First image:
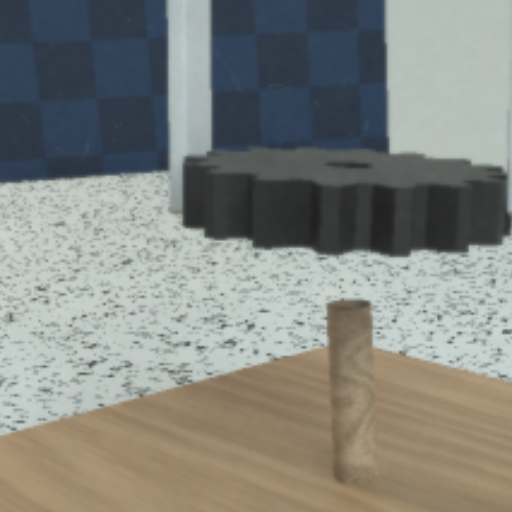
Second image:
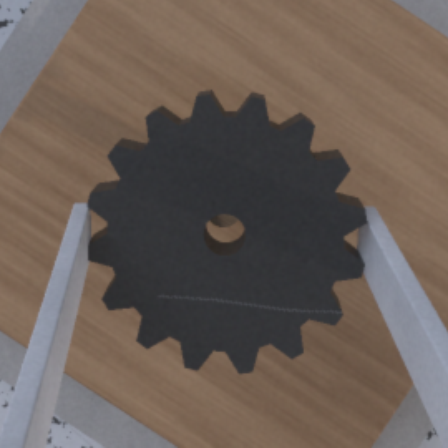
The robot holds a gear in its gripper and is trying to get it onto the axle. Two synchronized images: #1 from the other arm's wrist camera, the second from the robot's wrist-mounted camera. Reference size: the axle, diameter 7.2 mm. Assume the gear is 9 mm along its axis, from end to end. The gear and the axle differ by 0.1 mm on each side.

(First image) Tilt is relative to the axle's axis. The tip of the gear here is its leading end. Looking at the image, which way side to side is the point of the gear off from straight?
Left
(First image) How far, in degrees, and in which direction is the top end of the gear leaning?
4.4° to the right
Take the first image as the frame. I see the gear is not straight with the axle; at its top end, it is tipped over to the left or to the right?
It is tipped to the right.
